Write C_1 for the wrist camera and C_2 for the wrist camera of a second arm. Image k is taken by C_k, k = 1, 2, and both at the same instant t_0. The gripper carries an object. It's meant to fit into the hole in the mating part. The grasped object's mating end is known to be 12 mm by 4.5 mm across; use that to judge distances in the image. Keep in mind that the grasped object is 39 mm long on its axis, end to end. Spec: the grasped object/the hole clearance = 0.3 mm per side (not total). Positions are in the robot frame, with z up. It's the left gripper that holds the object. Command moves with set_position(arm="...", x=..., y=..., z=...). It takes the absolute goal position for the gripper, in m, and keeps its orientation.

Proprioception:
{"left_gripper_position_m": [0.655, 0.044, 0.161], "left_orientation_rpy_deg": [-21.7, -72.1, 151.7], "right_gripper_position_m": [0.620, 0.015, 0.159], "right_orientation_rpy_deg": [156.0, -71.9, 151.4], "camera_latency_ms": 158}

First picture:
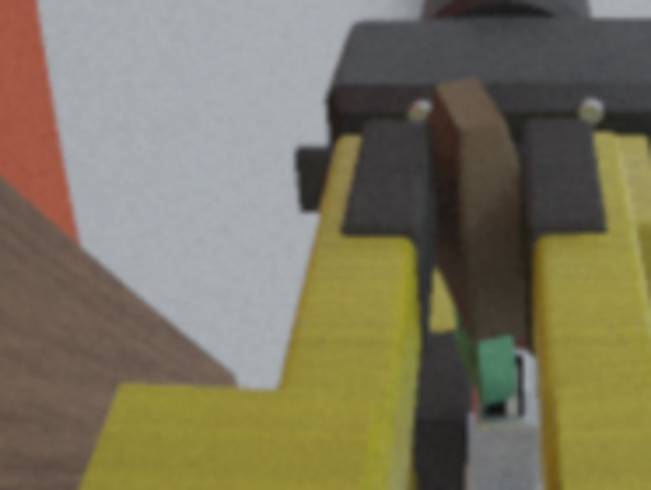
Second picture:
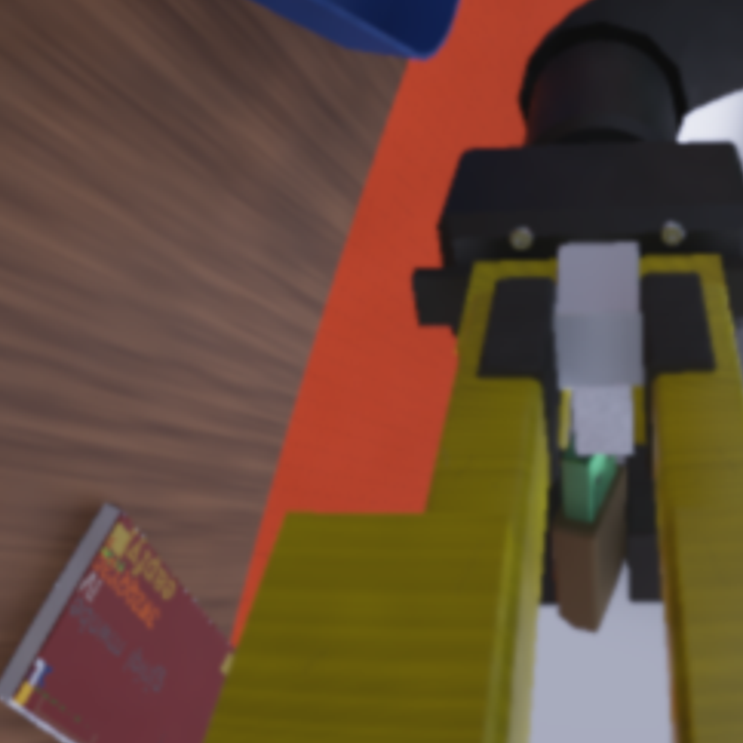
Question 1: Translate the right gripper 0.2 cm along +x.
set_position(arm="right", x=0.622, y=0.015, z=0.159)
